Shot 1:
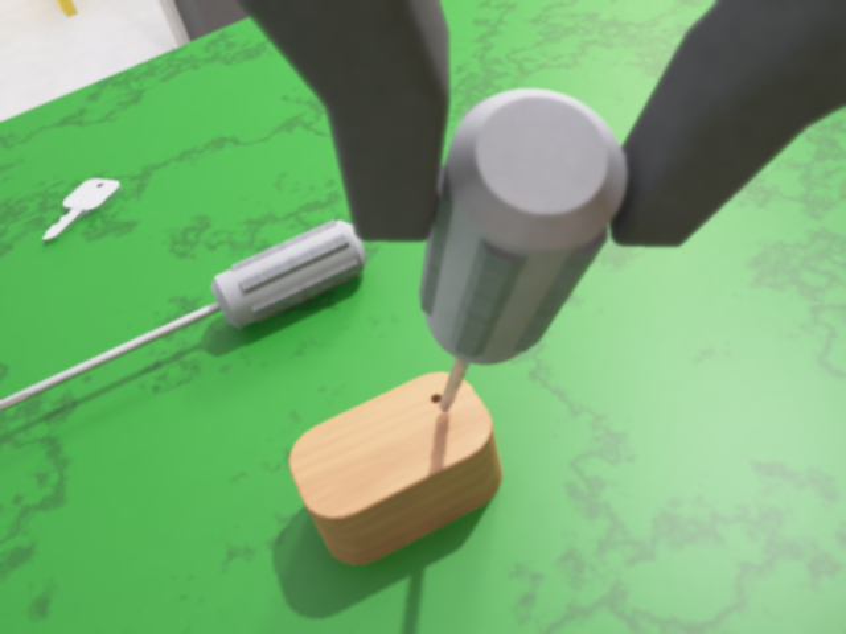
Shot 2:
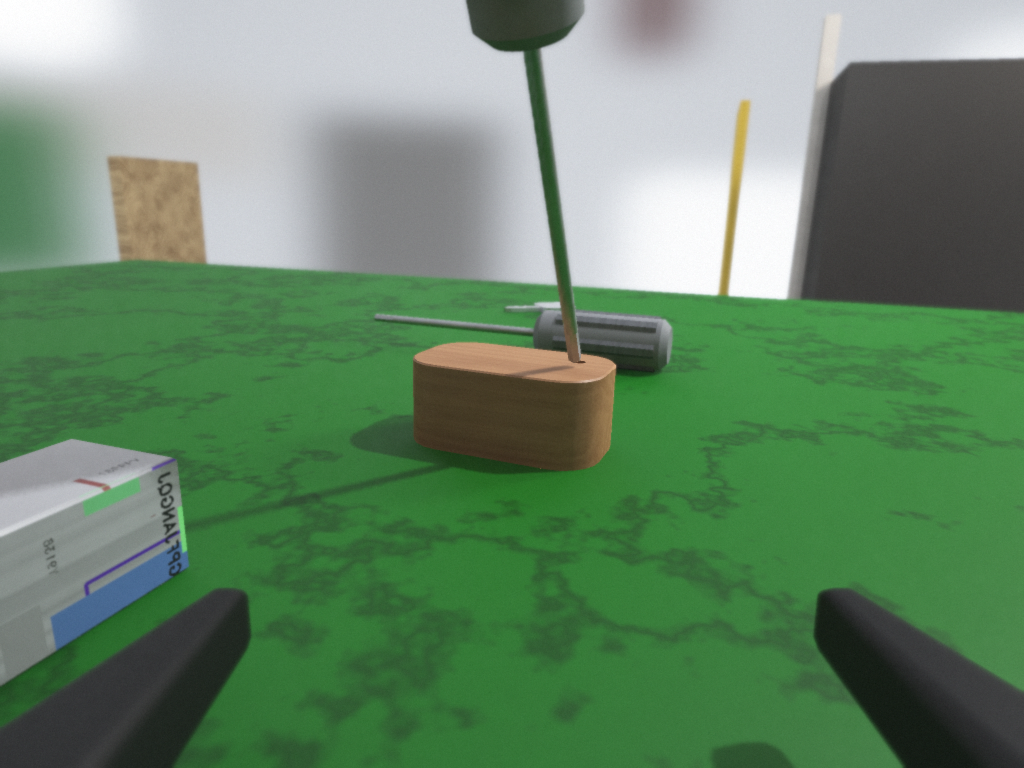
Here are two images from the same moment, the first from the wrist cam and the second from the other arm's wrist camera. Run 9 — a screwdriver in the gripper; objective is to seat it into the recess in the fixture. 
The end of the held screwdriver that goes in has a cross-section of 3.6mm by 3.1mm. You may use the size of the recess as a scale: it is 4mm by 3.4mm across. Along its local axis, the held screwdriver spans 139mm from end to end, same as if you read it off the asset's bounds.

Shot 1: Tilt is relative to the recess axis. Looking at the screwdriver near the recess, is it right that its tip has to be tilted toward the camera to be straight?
Yes

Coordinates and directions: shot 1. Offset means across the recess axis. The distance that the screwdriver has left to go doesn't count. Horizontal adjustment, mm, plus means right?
-1.7 mm

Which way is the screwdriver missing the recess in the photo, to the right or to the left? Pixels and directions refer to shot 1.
It's missing it to the right.

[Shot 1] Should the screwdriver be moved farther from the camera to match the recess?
Yes

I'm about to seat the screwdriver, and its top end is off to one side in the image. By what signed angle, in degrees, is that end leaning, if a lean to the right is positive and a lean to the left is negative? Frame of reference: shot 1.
7°

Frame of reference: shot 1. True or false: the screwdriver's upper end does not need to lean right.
true
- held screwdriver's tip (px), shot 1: [444, 406]
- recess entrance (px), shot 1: [436, 398]
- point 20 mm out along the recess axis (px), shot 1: [422, 350]
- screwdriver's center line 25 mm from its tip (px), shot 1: [452, 385]
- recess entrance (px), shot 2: [579, 362]
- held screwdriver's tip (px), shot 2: [574, 359]
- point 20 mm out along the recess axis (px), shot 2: [583, 290]
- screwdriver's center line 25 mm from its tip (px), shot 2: [564, 284]
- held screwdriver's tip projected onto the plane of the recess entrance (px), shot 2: [574, 366]
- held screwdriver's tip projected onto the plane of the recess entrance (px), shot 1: [446, 411]
